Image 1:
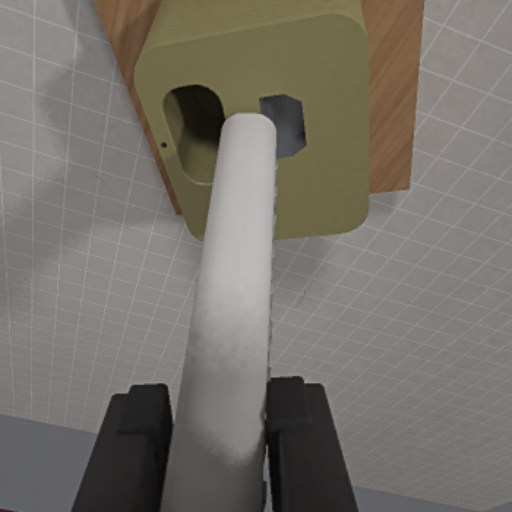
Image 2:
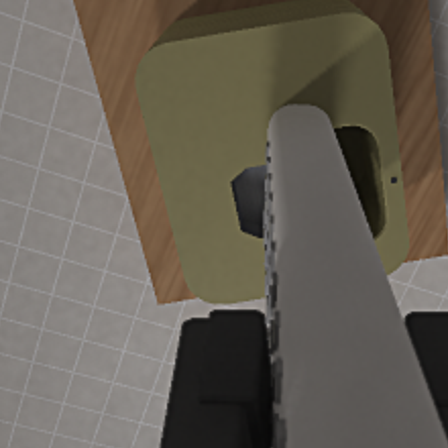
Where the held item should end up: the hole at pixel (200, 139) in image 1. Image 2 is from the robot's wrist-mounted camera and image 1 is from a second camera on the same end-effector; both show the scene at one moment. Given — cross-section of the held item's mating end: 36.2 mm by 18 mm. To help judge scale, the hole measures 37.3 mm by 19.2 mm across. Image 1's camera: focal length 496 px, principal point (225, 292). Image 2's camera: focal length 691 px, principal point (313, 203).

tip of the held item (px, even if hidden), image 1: (247, 160)
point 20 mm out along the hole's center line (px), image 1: (193, 176)
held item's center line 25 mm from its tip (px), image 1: (243, 209)
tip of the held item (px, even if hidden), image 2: (297, 165)
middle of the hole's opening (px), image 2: (350, 187)
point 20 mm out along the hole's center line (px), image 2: (360, 214)
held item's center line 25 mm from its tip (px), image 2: (303, 197)
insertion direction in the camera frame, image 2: [-0.08, -0.38, 0.92]
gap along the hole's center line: 1.2 mm
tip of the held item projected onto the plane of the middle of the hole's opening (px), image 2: (297, 164)
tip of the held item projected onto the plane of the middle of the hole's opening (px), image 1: (248, 158)

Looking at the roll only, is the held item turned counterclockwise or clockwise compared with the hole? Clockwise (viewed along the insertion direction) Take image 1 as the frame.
clockwise

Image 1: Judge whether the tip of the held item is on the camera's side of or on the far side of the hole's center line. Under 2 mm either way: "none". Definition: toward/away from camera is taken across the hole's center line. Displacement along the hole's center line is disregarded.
far side

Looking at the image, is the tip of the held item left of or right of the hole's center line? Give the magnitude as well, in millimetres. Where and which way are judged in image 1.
16.8 mm right

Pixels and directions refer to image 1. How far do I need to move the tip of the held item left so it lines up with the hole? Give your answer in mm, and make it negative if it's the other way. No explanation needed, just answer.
16.8

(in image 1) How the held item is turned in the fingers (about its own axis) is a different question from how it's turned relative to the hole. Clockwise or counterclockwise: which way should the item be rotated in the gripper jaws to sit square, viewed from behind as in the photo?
Counterclockwise

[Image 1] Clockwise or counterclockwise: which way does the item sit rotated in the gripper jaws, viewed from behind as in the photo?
Clockwise

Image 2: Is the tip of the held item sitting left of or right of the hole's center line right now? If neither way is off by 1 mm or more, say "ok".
left

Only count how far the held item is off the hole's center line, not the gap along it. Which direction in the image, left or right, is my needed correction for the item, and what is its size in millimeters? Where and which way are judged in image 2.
Right, 13.3 mm
